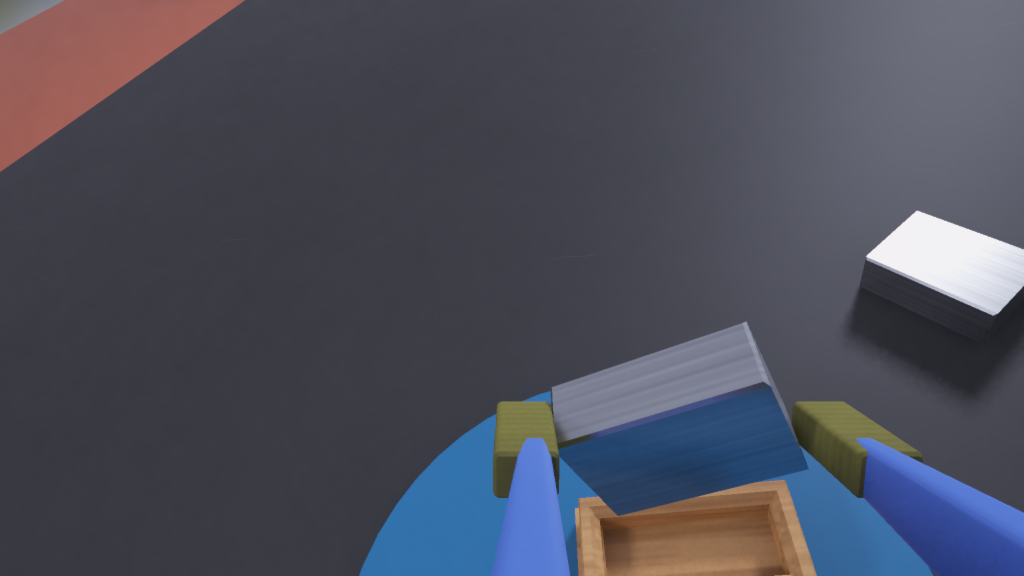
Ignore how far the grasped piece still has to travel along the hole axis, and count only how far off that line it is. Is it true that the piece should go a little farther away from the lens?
No
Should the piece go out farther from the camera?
No
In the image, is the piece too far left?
No
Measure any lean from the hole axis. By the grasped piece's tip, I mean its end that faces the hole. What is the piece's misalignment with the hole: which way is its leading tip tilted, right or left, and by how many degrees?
Right, 17 degrees
